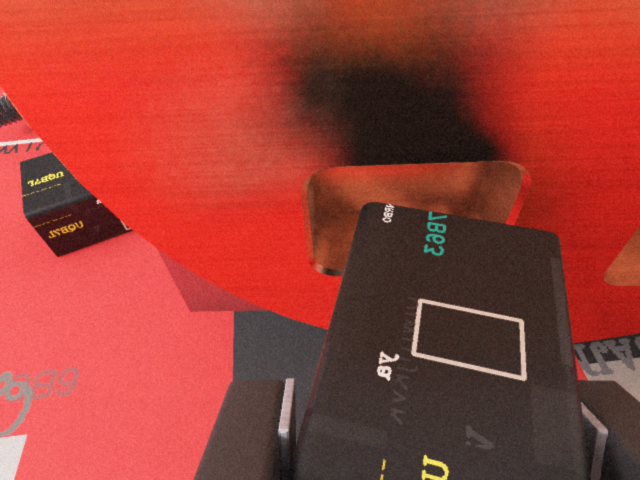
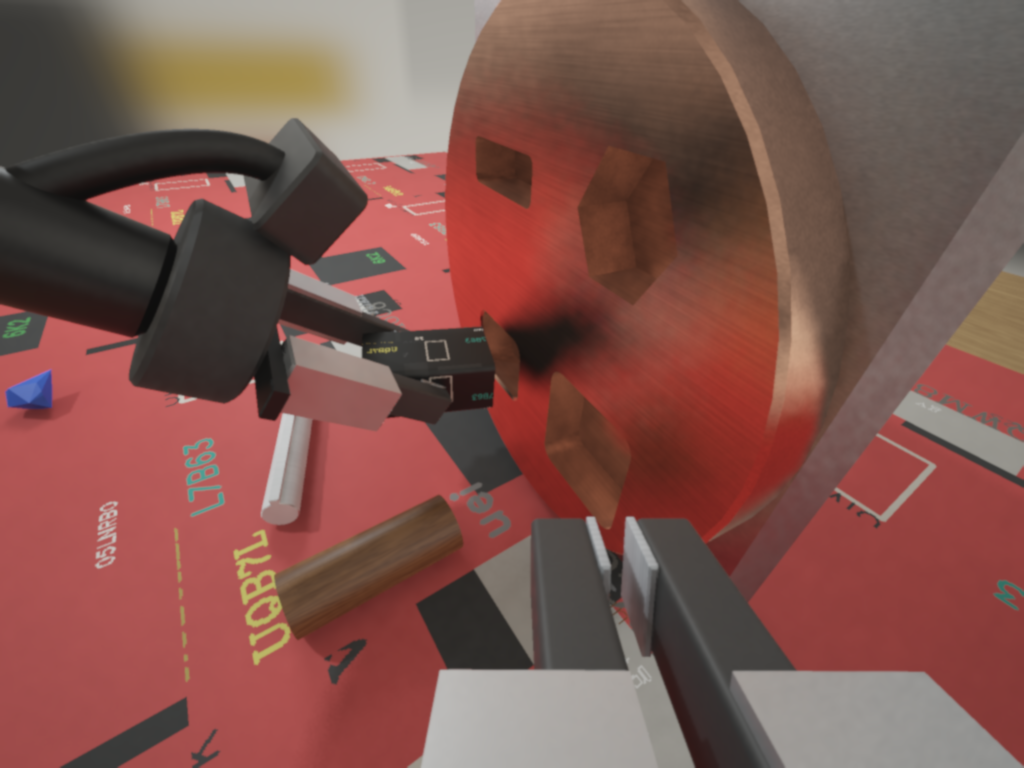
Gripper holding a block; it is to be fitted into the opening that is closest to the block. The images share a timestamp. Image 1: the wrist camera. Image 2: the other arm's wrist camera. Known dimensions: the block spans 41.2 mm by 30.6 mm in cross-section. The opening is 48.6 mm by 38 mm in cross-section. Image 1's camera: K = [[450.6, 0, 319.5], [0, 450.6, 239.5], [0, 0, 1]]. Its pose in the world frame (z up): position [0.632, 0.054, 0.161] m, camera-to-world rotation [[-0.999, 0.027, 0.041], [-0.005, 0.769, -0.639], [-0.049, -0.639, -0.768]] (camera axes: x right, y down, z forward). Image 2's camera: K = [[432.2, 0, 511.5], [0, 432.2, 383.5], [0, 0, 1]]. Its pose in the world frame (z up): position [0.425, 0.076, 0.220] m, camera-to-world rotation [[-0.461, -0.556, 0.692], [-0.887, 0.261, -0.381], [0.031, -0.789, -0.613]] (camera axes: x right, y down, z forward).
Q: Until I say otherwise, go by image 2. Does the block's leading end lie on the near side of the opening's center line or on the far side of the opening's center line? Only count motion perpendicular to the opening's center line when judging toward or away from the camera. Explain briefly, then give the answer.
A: Image 2: tip at x=487, y=365, opening at x=498, y=354
Image 1: tip at x=444, y=262, opening at x=408, y=227
Let g be the gap along the axis, d the offset away from image 2's camera, and s the offset downward in image 2
s ≈ 4.7 mm
In image 2 it looks 7.9 mm out along the axis: 0.93 g + 0.37 d = 7.9
In image 1 it looks 6.9 mm across the axis (right is positive): -0.9 d + 0.44 s = 6.9
Solving: g = 10.6 mm, d = -5.4 mm
Answer: Near side

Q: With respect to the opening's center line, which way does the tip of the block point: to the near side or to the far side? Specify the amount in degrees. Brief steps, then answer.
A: If it were straight, the block would be seen about 70° from end-on
It's seen about 80° from end-on
Its rear end leans 80 - 70 = 10° to the far side, so its tip points to the near side
Answer: Near side, 10°

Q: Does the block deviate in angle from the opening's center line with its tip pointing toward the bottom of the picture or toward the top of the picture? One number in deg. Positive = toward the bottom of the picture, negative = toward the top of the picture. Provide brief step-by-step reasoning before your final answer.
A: Tip at x=487, y=365
30 mm back along its center line: x=433, y=370
If it were straight, that would be at x=436, y=379
The difference has a component of 9.6 px toward the top of the picture
At about 1.83 px/mm, that's 9.6 / 1.83 = 5.2 mm
Its rear end leans asin(5.2 / 30) = 10° that way, so its tip points toward the bottom of the picture
Answer: +10

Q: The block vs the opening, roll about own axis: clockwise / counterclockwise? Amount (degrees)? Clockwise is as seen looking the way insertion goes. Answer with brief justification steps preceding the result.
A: Across its tip, its midline runs from x=486, y=386 to x=488, y=343
Matched to the opening, that would run from x=486, y=387 to x=487, y=343
So it's rolled about 2° clockwise
Answer: Clockwise, 2°

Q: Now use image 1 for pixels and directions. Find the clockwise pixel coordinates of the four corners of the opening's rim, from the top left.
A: x=304, y=172, x=533, y=164, x=490, y=270, x=314, y=274

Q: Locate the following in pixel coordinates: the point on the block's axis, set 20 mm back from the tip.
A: x=438, y=337

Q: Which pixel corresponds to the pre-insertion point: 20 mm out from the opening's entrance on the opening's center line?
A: x=419, y=296

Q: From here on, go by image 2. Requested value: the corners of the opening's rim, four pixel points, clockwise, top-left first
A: x=480, y=307, x=519, y=348, x=516, y=403, x=481, y=359

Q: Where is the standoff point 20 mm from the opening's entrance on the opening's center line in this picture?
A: x=466, y=362

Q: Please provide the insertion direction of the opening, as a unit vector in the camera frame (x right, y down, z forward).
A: [0.89, -0.26, 0.38]

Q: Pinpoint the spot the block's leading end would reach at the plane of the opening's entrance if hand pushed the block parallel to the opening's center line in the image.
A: x=503, y=361

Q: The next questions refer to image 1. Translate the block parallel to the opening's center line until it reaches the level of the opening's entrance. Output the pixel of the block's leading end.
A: x=437, y=227

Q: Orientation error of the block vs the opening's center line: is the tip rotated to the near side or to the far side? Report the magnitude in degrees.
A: Far side, 6°

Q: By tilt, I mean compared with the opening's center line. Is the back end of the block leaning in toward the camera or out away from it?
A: toward

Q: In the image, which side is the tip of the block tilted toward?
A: Right

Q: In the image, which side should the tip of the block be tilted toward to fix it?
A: Left

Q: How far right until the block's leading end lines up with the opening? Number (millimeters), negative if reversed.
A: -6.8

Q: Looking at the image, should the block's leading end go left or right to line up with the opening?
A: Left
